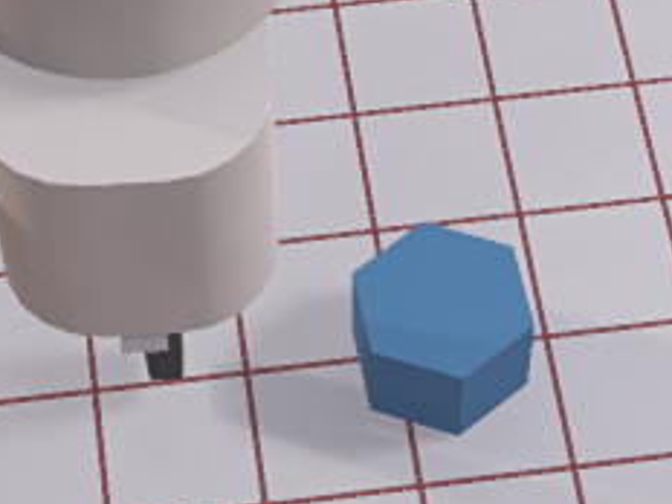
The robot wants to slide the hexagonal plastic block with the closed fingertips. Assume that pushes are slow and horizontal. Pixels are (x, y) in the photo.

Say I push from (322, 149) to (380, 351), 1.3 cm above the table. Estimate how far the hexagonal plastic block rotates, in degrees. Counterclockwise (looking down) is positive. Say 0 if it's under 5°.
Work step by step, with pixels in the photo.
In the photo, it goes mostly down.
The center of mass is at (441, 328).
The push's line passes left of the center of mass.
Pushing down, left of the center of mass, turns it counterclockwise.
Answer: 43
